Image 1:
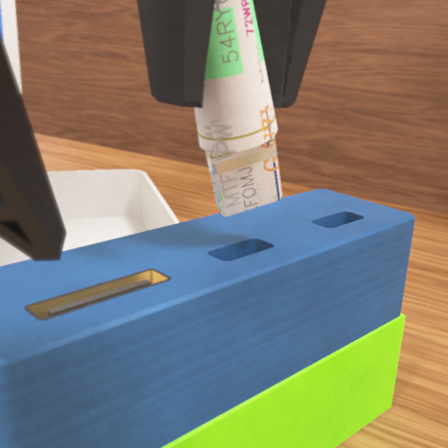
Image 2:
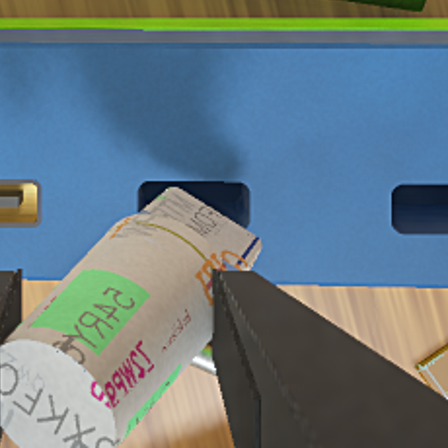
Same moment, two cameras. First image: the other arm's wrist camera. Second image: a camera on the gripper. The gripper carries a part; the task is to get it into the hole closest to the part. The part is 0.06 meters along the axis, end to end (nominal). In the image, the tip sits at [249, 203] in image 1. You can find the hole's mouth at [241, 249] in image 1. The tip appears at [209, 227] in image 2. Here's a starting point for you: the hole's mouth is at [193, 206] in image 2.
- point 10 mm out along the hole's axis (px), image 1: [243, 217]
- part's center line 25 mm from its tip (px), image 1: [236, 125]
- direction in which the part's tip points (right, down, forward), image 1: [0.14, 0.80, 0.58]
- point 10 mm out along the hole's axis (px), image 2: [194, 220]
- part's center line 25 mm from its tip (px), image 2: [159, 283]
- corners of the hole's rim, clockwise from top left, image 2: [137, 180], [250, 181], [250, 231], [137, 230]
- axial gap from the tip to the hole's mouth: 14 mm
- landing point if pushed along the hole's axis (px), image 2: [206, 206]
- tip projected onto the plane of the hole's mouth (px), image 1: [247, 247]

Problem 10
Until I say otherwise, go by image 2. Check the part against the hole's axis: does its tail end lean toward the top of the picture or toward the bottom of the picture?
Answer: down

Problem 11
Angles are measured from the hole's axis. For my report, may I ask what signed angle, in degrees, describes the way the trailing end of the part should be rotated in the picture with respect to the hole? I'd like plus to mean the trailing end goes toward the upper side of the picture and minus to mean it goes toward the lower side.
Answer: +4°

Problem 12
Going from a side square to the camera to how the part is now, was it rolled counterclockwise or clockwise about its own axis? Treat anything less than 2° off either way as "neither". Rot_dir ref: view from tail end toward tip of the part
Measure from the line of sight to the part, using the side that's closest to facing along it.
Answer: counterclockwise

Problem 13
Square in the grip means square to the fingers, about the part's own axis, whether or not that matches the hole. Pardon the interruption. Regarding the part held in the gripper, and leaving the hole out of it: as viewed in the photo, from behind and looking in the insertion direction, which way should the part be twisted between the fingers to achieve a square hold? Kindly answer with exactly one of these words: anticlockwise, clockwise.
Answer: anticlockwise

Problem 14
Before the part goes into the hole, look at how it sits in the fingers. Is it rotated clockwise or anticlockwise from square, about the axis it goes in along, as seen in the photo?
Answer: It's rotated clockwise from square.

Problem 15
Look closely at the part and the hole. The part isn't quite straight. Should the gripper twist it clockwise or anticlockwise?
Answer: anticlockwise

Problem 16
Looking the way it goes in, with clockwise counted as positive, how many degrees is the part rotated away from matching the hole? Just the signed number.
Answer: +26

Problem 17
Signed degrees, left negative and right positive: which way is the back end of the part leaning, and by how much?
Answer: -19°

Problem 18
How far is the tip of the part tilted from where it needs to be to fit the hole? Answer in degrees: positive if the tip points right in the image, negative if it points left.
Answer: +19°

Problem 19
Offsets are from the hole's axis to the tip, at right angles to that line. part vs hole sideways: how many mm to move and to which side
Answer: 2 mm, left

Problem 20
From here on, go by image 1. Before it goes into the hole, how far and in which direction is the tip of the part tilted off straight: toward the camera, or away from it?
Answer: 17° away from the camera

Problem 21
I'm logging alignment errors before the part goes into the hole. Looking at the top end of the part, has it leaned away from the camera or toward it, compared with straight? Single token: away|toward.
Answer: toward

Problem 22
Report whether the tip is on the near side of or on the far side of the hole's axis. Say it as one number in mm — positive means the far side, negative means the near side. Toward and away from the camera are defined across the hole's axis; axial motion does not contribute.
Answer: 2
